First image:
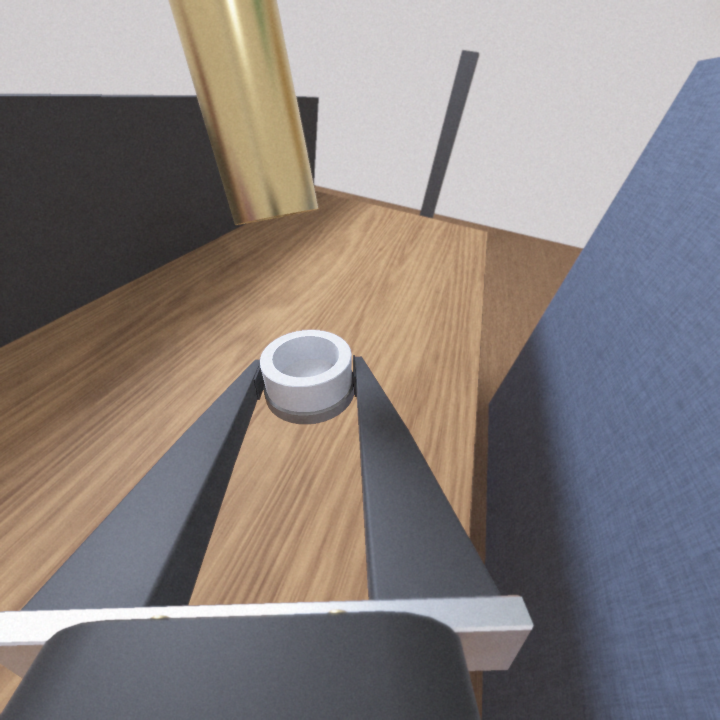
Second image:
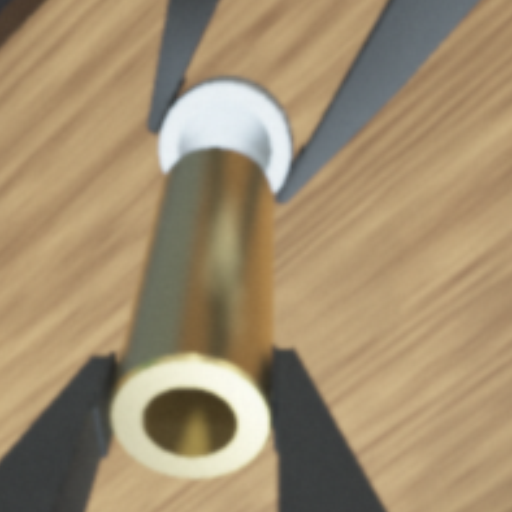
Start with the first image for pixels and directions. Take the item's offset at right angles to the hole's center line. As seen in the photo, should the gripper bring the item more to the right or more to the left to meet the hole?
It should bring it more to the right.

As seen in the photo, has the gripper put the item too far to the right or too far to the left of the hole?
It has put it too far to the left.

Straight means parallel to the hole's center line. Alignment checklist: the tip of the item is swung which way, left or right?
right

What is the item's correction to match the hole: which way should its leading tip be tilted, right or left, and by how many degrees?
Left, 6 degrees

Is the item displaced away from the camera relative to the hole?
Yes

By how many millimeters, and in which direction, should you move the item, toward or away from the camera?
4 mm toward the camera

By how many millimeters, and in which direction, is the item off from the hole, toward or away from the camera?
4 mm away from the camera

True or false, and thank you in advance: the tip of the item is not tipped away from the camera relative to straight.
True

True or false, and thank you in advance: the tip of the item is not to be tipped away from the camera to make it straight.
False

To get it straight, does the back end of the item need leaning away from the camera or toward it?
Toward the camera
